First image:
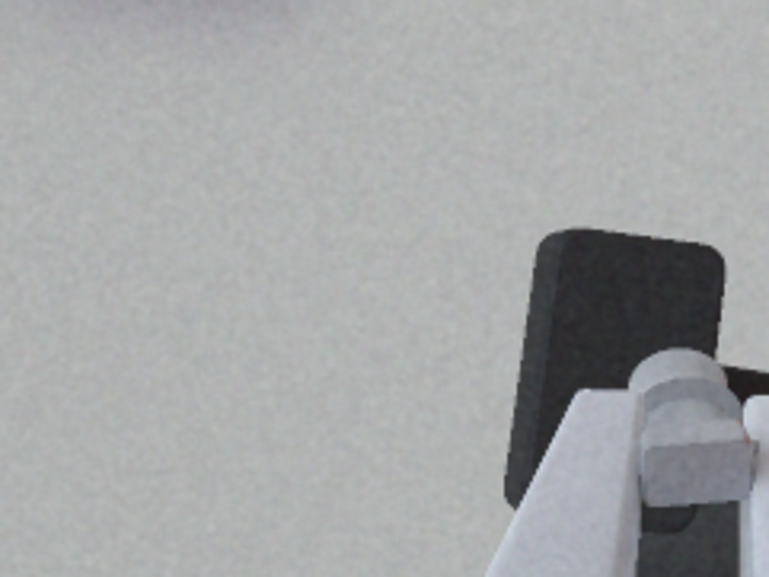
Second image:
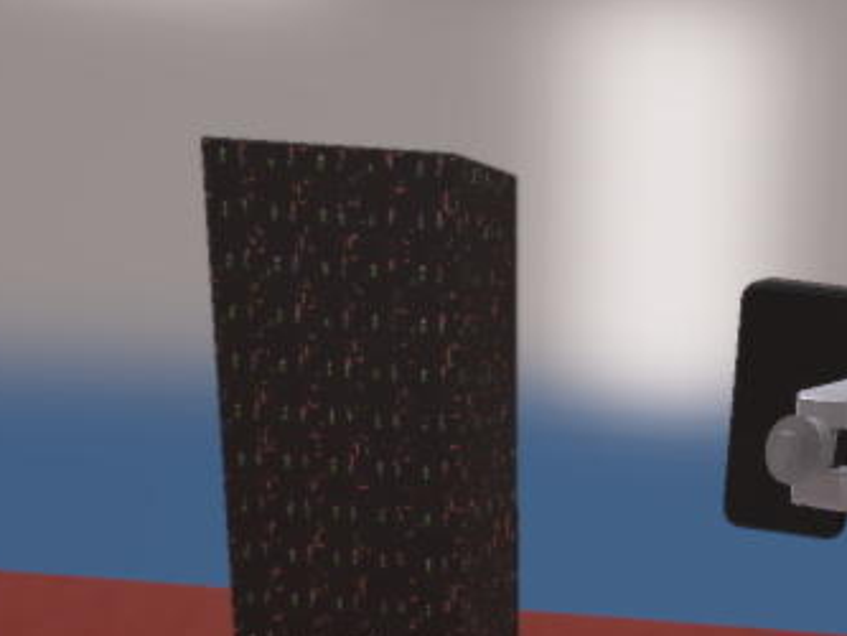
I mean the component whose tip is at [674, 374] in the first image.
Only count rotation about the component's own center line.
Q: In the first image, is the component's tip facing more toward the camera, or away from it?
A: Away

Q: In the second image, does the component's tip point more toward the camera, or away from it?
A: Toward
